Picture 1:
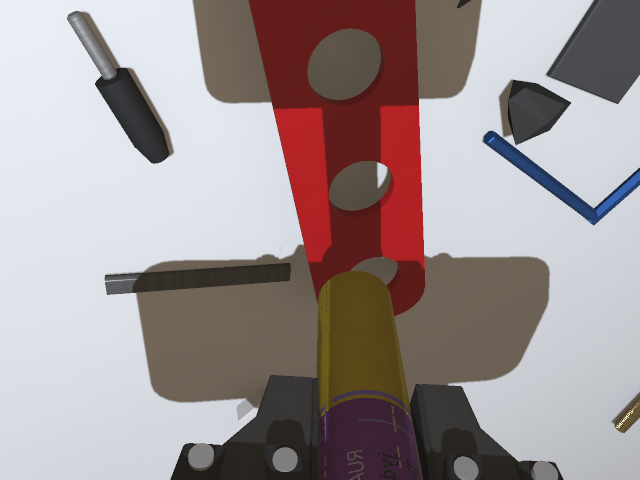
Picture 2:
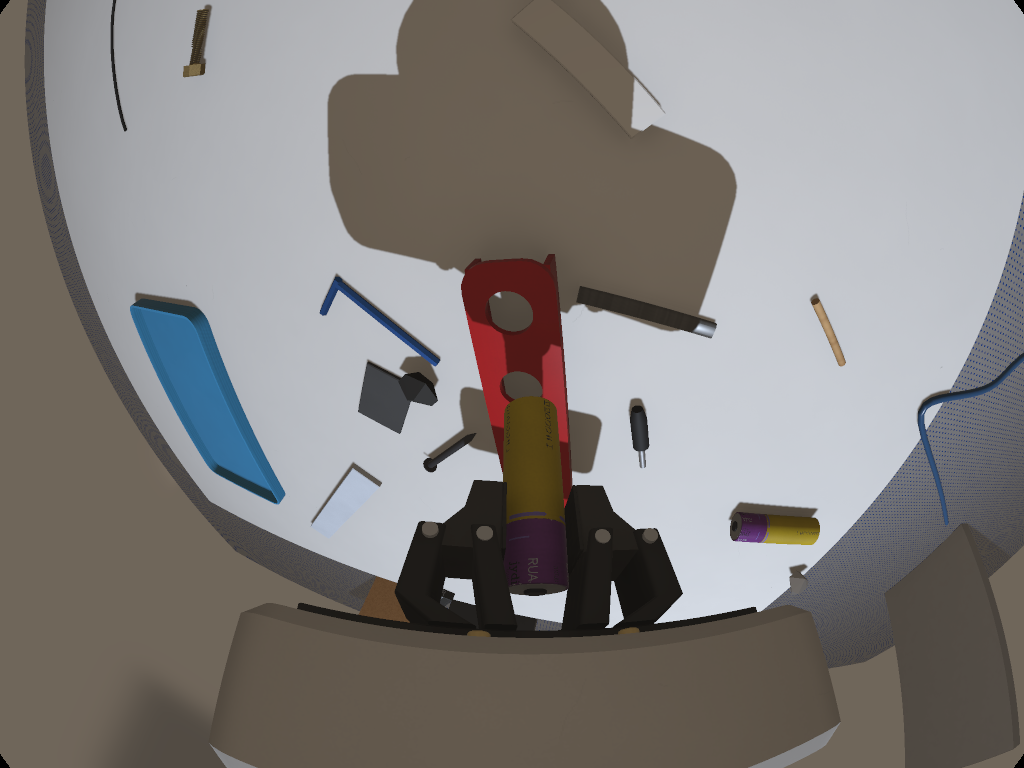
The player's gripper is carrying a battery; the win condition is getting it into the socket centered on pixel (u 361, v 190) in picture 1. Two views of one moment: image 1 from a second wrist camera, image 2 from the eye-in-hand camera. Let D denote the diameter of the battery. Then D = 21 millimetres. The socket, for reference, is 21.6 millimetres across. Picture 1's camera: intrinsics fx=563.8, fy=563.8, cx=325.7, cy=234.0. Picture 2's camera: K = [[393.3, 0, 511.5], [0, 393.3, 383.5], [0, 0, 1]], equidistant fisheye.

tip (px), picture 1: (354, 300)
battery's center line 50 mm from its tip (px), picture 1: (364, 437)
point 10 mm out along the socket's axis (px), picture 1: (370, 208)
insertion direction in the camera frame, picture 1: [-0.23, -0.62, 0.75]
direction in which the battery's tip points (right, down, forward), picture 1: [0.00, -0.47, 0.88]
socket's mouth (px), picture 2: (520, 389)
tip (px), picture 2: (530, 412)
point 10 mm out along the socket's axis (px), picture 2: (516, 402)
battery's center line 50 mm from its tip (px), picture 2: (534, 532)
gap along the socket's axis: 32 mm
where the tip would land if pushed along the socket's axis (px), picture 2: (544, 367)
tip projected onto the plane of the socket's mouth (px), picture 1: (328, 232)
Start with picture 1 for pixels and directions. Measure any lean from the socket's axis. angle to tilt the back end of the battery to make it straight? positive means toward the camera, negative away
-15.5°
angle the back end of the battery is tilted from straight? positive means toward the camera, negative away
+15.5°
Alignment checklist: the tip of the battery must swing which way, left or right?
left
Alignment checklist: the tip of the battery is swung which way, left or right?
right
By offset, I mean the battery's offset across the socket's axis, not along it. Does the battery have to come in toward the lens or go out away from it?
in
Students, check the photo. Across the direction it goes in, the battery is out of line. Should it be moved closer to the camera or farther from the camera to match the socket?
Closer
